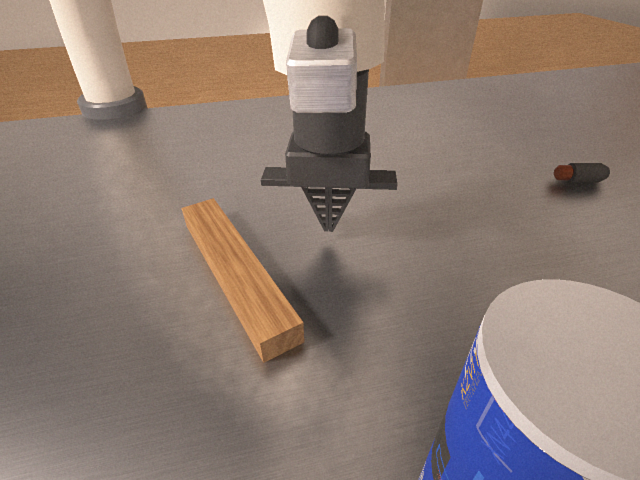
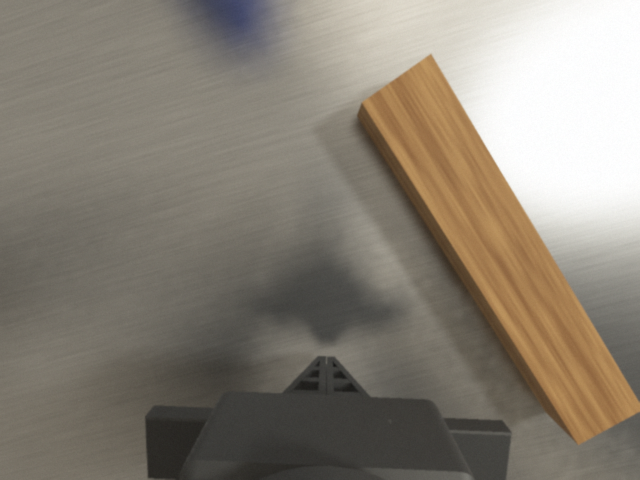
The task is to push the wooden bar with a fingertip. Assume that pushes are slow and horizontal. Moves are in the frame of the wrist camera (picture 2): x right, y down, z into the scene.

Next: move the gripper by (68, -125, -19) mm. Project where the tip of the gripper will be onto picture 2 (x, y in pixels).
(504, 54)

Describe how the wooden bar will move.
It slides, and turns clockwise by about 30° (seen from above).
